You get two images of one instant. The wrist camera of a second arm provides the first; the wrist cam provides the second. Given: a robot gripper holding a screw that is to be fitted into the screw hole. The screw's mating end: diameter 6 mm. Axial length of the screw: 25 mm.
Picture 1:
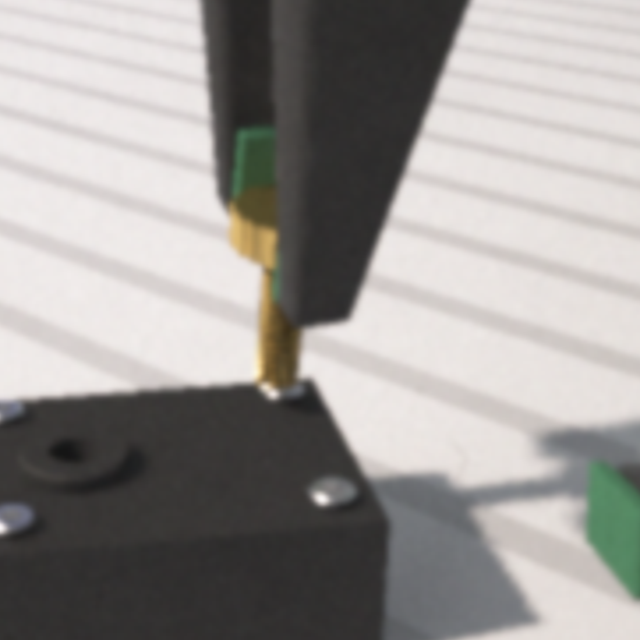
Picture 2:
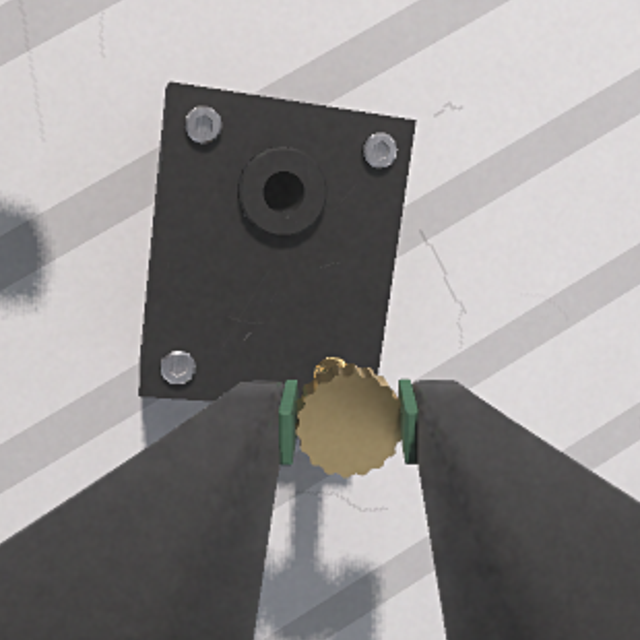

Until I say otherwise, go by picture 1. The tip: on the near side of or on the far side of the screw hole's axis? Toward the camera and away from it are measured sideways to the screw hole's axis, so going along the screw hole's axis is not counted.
Far side
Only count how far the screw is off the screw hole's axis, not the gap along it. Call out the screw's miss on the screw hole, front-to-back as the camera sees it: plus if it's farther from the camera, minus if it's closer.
+15 mm
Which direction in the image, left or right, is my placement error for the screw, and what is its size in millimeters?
Right, 26 mm
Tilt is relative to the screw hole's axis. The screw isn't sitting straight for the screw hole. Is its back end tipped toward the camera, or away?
Toward
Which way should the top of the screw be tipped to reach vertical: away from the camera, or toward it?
away
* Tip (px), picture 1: (276, 380)
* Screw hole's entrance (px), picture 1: (74, 450)
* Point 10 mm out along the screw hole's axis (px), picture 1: (71, 376)
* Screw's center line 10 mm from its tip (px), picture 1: (281, 313)
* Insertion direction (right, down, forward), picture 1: [0.01, 0.90, 0.43]
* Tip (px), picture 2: (332, 374)
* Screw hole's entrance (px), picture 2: (284, 192)
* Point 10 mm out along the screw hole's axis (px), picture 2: (295, 197)
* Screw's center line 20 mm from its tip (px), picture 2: (346, 414)
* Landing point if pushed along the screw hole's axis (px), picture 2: (329, 370)
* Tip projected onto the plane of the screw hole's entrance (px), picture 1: (276, 394)
